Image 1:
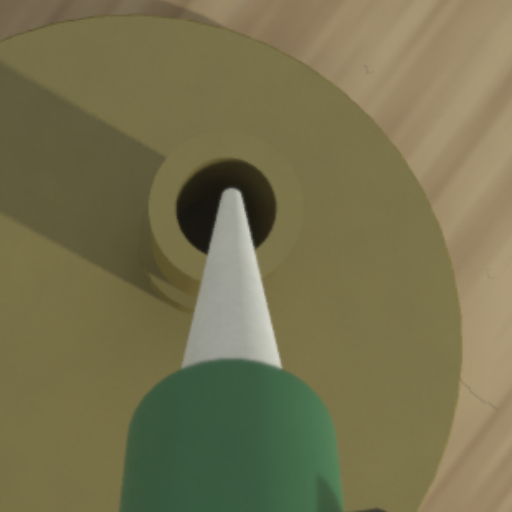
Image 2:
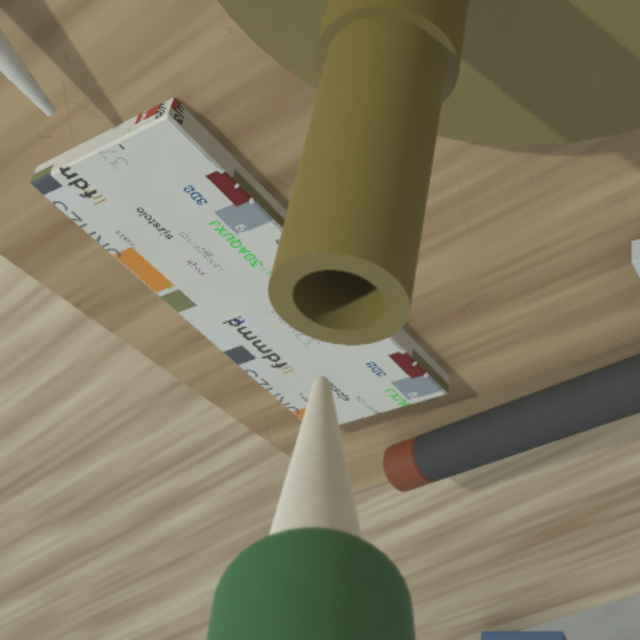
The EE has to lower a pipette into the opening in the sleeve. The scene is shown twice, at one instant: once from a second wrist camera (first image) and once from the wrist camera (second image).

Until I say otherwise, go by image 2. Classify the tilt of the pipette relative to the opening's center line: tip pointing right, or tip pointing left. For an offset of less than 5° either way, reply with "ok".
ok
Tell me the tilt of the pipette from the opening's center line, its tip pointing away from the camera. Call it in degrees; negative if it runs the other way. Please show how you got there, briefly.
If it were straight, the pipette would be seen about 55° from end-on
It's seen about 24° from end-on
Its back end leans 55 - 24 = 31° toward the camera, so its tip points away from the camera
So: 31
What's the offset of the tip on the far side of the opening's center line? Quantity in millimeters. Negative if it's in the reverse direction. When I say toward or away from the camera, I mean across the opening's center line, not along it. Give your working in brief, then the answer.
Tip at (321, 385), opening at (338, 300)
Gap along the axis ≈ 14.4 mm
Pushed straight in, it lands at (339, 300)
Its miss has a component of 0.8 px toward the camera
Scale that way ≈ 4.56 px/mm
Offset = 0.8 / 4.56 = 0.2 mm
So: -0.2
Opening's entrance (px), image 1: (226, 208)
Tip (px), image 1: (231, 197)
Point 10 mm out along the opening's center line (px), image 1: (230, 199)
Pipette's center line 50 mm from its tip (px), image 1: (231, 444)
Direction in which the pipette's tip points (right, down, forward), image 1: [0.00, -0.54, 0.84]
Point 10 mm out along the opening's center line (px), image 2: (326, 358)
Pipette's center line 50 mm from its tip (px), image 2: (312, 613)
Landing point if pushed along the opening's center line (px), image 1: (225, 209)
